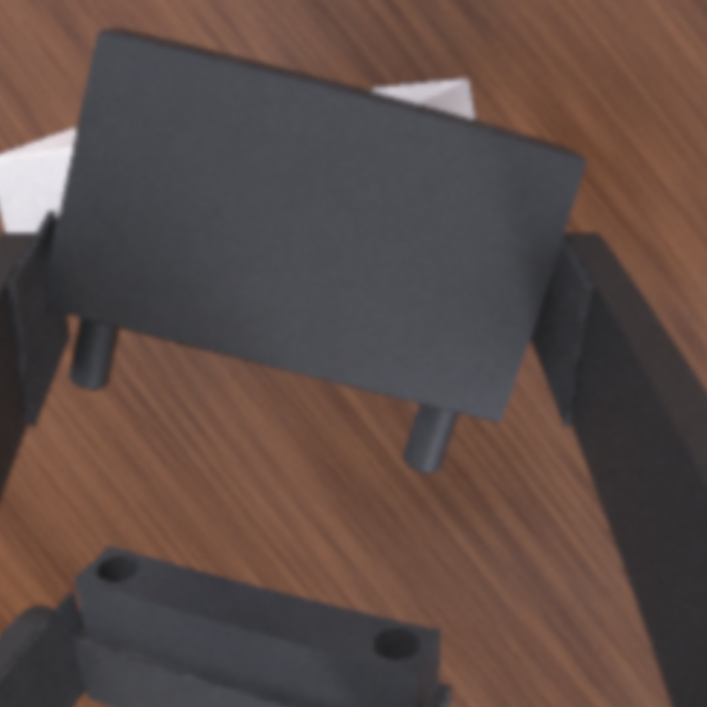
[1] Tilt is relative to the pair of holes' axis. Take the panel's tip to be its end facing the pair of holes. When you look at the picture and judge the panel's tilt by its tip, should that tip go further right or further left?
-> The tip should go further right.
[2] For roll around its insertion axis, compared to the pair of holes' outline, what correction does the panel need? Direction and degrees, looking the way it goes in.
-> Clockwise 23°
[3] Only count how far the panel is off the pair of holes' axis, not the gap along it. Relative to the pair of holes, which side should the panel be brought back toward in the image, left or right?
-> Left
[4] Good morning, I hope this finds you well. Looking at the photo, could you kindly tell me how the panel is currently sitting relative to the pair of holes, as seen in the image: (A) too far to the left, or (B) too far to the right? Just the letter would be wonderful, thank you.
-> B
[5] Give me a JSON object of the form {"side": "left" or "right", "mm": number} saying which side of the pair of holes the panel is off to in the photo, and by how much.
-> {"side": "right", "mm": 3.0}
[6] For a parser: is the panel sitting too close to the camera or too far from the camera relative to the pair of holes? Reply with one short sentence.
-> It is too far from the camera.
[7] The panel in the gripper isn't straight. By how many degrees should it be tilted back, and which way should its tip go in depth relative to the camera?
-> 4°, tip away from the camera
